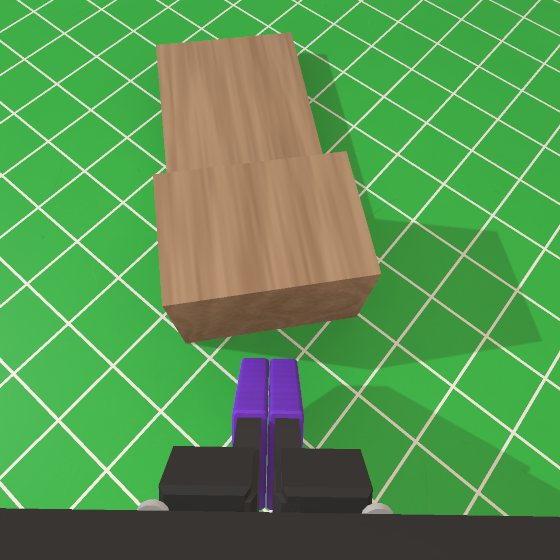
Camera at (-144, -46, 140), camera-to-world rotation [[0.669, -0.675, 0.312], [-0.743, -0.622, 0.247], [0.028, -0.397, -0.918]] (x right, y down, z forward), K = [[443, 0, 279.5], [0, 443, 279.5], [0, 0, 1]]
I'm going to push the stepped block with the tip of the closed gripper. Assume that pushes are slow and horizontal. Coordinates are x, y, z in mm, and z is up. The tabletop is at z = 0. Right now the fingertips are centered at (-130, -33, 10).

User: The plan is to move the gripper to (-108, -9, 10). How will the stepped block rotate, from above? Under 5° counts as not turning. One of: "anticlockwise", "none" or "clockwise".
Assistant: none
